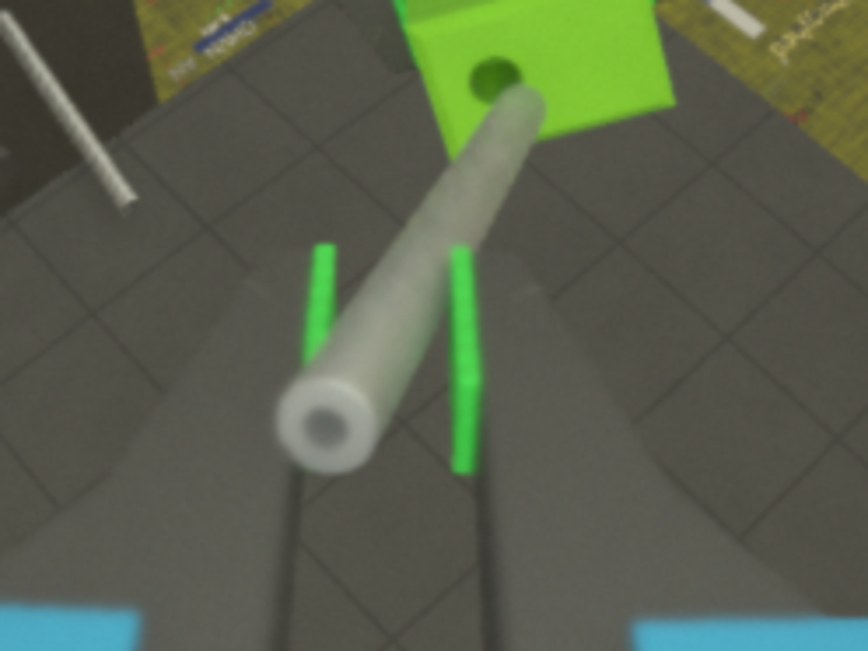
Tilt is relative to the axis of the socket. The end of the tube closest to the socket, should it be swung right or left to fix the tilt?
It should be swung left.
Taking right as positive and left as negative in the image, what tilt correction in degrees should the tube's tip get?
-9°
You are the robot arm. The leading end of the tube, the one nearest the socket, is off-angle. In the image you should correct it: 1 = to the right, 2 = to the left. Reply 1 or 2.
2
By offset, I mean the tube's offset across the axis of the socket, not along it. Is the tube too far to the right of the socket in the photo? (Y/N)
Y
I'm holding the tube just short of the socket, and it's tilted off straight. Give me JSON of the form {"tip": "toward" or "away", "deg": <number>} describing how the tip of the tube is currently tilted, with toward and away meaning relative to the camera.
{"tip": "away", "deg": 14}
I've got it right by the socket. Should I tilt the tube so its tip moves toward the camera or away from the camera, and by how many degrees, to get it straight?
Tip toward the camera, 14°
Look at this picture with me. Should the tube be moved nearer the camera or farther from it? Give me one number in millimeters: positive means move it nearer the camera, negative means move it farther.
+1.3 mm
